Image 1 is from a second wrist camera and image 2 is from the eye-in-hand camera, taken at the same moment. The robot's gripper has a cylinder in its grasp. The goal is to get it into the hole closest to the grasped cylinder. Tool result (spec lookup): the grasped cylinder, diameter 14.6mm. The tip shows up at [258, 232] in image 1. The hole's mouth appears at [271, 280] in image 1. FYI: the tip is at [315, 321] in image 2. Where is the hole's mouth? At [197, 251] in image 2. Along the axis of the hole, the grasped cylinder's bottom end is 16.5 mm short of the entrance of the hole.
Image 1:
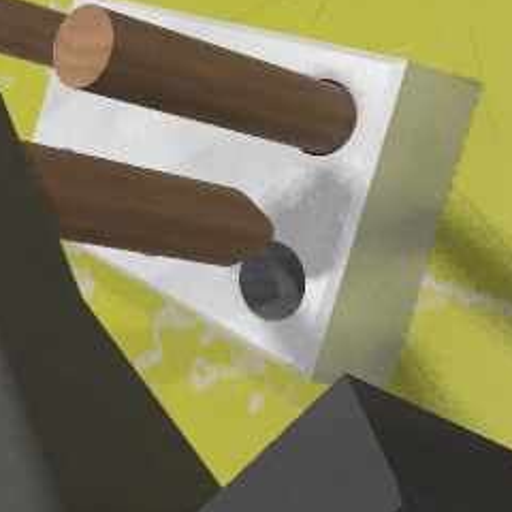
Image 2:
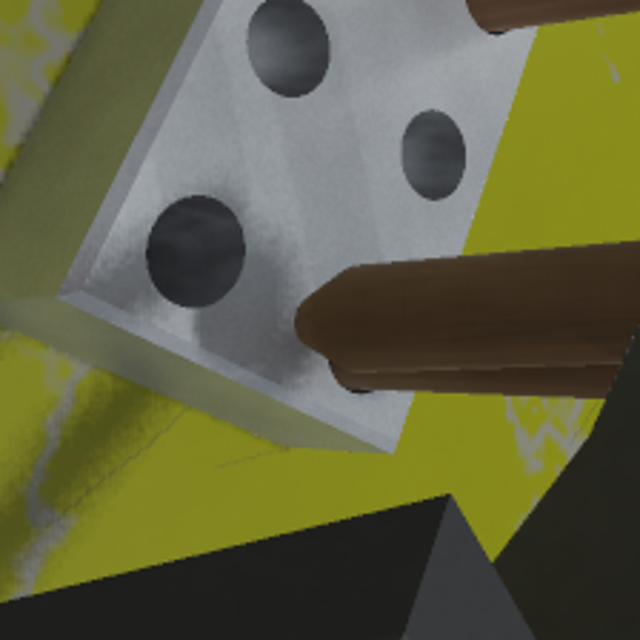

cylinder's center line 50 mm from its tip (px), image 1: [51, 192]
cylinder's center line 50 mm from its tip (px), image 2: [609, 303]
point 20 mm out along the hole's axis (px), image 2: [294, 248]
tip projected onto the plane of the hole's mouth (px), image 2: [236, 320]
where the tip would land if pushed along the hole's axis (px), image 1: [311, 242]

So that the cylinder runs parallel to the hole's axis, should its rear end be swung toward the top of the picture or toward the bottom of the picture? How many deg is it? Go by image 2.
down, 3 degrees

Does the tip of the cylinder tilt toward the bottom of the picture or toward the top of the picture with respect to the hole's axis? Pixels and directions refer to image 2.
down

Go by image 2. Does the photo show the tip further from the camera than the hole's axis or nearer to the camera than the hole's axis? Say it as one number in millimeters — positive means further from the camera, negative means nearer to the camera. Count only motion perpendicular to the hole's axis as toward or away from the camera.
7.0

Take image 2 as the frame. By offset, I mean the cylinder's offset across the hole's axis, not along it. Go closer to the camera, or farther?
Closer.

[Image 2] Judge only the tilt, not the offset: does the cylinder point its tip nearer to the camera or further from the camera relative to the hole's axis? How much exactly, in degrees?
nearer, 1 degree
